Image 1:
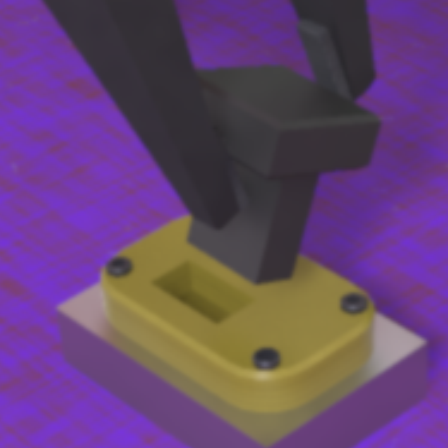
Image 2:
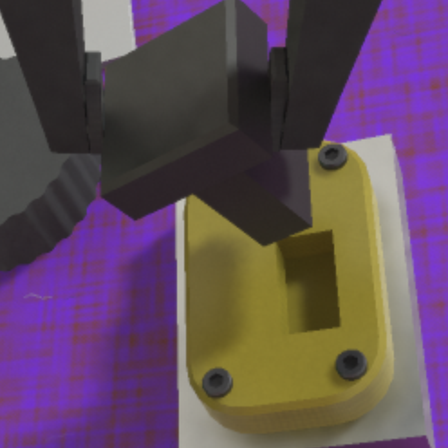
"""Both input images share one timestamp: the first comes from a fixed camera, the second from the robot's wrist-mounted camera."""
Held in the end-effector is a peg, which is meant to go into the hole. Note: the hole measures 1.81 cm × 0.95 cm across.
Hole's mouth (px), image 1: (202, 291)
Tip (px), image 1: (238, 260)
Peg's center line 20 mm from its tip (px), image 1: (266, 152)
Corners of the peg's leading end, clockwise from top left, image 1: (185, 241), (222, 236), (291, 279), (255, 285)
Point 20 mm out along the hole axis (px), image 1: (194, 198)
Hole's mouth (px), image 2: (307, 281)
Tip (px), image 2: (285, 190)
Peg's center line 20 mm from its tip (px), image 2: (208, 128)
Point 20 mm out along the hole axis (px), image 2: (278, 216)
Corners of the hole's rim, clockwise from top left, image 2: (275, 239), (332, 229), (340, 327), (280, 335)
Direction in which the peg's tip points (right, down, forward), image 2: [0.67, 0.42, 0.61]
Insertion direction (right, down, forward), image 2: [0.36, 0.49, 0.80]
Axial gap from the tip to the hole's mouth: 0.0116 m
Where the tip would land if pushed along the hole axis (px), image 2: (301, 229)
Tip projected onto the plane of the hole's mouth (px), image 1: (242, 314)

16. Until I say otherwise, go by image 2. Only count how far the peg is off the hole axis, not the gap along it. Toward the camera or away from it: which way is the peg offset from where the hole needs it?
Away

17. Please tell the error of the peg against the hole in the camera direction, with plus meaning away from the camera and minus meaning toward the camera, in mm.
+9.9 mm

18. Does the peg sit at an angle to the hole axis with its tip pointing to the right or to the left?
Right

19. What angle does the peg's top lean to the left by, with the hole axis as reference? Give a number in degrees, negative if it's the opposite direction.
20

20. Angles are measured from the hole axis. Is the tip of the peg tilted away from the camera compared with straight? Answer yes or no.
no

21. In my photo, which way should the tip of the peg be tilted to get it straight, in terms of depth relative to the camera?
Away from the camera

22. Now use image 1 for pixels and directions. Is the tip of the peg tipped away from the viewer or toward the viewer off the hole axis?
Toward

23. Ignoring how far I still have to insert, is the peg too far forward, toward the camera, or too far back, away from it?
It's too far forward.

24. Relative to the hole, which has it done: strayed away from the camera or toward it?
toward
